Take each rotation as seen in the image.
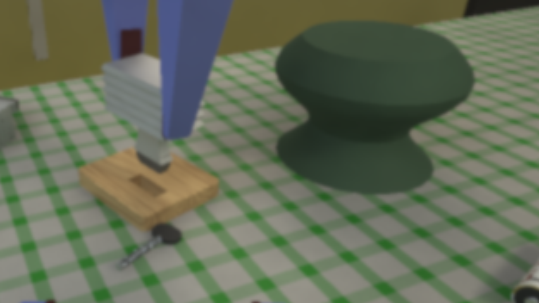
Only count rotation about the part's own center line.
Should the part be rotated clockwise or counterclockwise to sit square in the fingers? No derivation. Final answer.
clockwise
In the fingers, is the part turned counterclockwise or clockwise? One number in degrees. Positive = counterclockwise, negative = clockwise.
16
